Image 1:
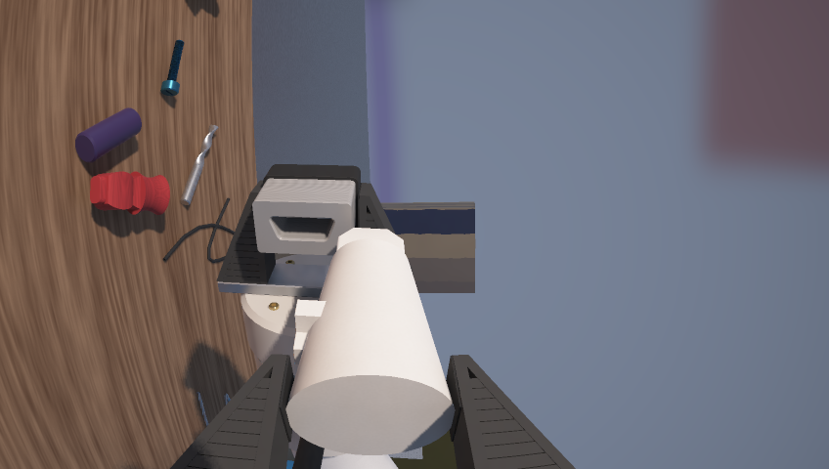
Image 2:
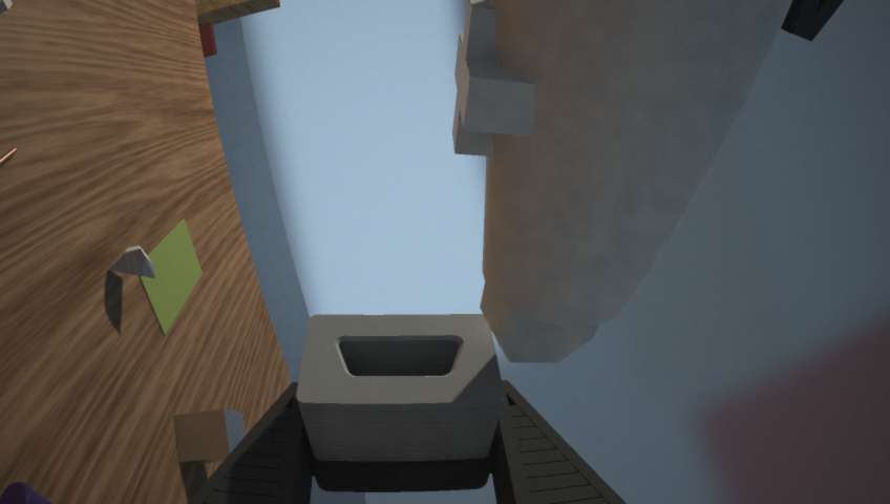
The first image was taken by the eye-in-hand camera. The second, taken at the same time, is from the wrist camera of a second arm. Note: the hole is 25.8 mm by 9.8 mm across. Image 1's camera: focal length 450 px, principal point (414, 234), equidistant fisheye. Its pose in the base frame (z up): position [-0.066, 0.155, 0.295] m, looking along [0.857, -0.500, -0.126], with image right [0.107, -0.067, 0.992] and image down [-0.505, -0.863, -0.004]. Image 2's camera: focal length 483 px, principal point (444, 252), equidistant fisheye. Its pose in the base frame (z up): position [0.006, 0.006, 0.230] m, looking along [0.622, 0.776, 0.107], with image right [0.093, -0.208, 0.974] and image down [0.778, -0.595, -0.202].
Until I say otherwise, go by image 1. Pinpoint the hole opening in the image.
(302, 229)
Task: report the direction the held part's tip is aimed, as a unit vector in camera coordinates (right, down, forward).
[-0.08, -0.54, 0.84]
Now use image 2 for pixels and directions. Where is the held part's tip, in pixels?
(533, 352)
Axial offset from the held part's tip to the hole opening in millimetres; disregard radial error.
0.6 mm
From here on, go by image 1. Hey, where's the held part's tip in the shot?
(370, 233)
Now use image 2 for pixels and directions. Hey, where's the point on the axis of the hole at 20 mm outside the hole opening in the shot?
(398, 281)
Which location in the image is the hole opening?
(399, 355)
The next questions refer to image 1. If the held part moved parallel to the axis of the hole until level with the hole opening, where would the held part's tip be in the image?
(370, 233)
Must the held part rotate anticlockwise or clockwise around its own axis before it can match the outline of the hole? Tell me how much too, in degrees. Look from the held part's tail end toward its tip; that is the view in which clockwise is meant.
anticlockwise, 2°
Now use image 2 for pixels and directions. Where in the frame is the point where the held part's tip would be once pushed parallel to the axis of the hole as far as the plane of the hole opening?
(532, 354)
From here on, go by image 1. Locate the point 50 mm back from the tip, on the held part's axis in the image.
(369, 320)
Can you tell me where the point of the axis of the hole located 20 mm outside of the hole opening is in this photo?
(293, 255)
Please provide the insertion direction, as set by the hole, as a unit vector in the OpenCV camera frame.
[-0.05, -0.50, 0.87]
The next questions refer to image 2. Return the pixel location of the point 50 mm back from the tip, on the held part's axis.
(602, 134)
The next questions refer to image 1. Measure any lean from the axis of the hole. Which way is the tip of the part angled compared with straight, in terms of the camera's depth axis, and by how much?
Toward the camera, 3°
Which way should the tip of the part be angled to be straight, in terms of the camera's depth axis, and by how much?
Away from the camera, 3°
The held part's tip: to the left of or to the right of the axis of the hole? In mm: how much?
right, 27.4 mm
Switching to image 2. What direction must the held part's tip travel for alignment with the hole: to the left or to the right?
left
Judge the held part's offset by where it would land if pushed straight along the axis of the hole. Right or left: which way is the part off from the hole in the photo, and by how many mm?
Right, 27.4 mm
